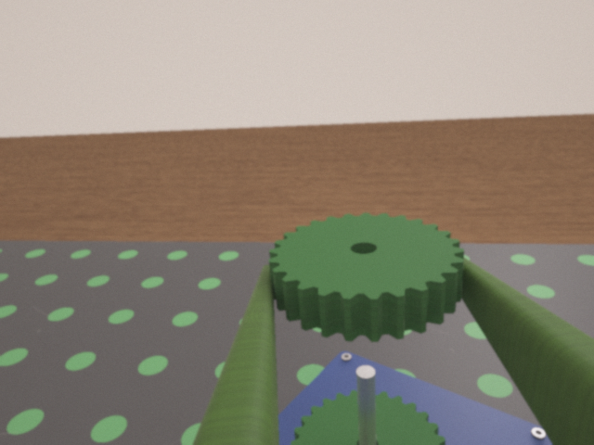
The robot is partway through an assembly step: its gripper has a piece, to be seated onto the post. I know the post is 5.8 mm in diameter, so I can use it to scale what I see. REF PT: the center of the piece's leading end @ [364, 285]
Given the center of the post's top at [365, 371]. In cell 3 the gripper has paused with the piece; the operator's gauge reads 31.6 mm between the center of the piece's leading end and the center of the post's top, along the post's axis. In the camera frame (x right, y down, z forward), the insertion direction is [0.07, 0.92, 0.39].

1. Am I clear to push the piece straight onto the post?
Not yet. Move the piece 0.7 mm farther from the camera. Then slide it straight on.

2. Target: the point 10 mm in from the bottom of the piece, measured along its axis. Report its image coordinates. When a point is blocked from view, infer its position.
[363, 253]

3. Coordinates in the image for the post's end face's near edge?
[365, 378]

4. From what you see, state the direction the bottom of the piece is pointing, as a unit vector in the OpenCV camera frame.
[0.08, 0.92, 0.39]

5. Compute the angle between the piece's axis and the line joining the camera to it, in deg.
60

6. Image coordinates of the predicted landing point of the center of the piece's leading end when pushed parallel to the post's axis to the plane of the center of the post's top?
[366, 373]

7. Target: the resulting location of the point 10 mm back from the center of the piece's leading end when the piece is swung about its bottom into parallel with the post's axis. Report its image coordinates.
[363, 253]

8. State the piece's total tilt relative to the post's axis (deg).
0
